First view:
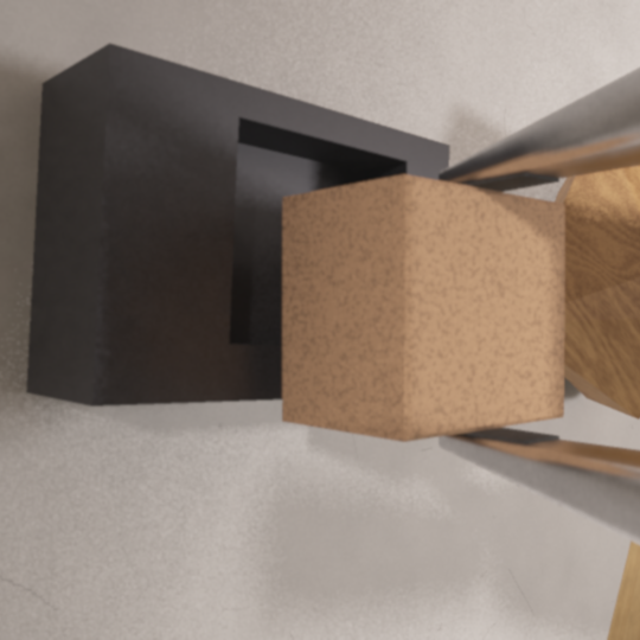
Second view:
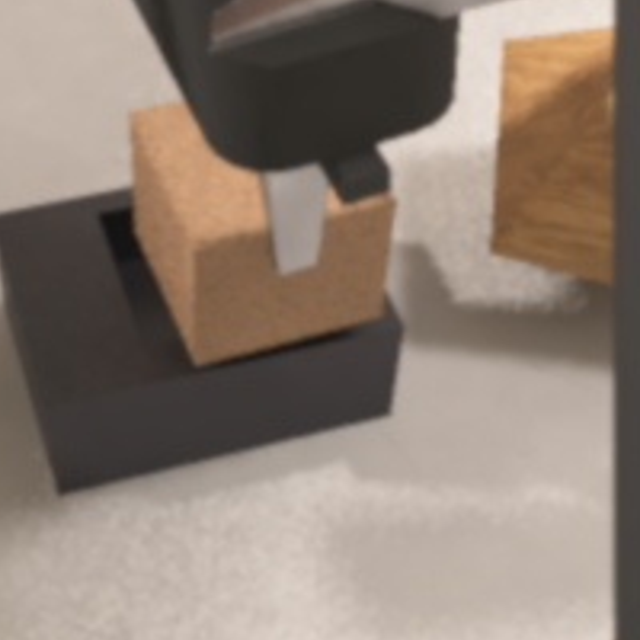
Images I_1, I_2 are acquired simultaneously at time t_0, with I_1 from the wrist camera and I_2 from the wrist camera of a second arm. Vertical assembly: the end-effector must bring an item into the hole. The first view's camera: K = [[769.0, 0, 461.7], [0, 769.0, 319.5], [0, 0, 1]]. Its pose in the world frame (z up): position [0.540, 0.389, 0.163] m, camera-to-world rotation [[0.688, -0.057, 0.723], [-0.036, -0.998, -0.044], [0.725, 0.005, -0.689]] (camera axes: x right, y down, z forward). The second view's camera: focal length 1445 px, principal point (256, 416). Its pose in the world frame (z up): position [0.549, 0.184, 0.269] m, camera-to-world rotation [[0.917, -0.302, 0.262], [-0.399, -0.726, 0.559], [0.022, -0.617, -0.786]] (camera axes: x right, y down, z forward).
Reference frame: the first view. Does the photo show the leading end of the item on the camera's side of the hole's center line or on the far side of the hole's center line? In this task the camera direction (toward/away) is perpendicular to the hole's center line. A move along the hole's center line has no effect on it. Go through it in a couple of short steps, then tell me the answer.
The first view: leading end at (366, 310), hole at (327, 243)
The second view: leading end at (255, 275), hole at (210, 257)
Let g be the gap along the axis, d the offset away from the first view's camera, and s the offset downward in the first view
s ≈ 14.3 mm
In the first view it looks 6.4 mm out along the axis: 0.6 g + 0.8 d - 0.06 s = 6.4
In the second view it looks 9.9 mm across the axis (right is positive): 0.91 d + 0.4 s = 9.9
Solving: g = 6.0 mm, d = 4.6 mm
=> far side

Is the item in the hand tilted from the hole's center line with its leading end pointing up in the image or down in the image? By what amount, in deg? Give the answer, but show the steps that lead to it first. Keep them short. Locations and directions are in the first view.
Leading end at (366, 310)
30 mm back along its center line: (473, 309)
If it were straight, that would be at (473, 309)
The difference has a component of 0.0 px down in the image
At about 5.52 px/mm, that's 0.0 / 5.52 = 0.0 mm
Its rear end leans asin(0.0 / 30) = 0° that way
=> 0°

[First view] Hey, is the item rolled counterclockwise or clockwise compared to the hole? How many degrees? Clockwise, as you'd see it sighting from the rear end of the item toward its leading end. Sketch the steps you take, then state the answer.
Across its leading end, its midline runs from (366, 407) to (367, 213)
Matched to the hole, that would run from (363, 407) to (370, 214)
So it's rolled about 3° counterclockwise
=> 3° counterclockwise

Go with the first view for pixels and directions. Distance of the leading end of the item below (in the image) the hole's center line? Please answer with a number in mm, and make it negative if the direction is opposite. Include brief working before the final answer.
Leading end at (366, 310), hole at (327, 243)
Gap along the axis ≈ 6.0 mm
Pushed straight in, it lands at (348, 310)
Its miss has a component of 68.1 px down in the image
Scale that way ≈ 4.76 px/mm
Offset = 68.1 / 4.76 = 14.3 mm
=> 14.3

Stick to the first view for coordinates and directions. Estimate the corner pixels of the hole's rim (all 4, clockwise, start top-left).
(238, 116), (407, 161), (400, 348), (228, 344)

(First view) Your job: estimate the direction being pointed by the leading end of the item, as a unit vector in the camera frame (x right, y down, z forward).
[-0.72, 0.00, 0.69]

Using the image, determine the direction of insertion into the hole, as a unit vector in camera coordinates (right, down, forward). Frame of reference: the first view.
[-0.72, 0.00, 0.69]

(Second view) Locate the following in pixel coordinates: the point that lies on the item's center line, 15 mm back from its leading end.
(257, 226)

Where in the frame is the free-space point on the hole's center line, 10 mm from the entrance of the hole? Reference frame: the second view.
(210, 226)

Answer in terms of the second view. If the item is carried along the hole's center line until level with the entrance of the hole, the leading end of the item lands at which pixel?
(255, 293)
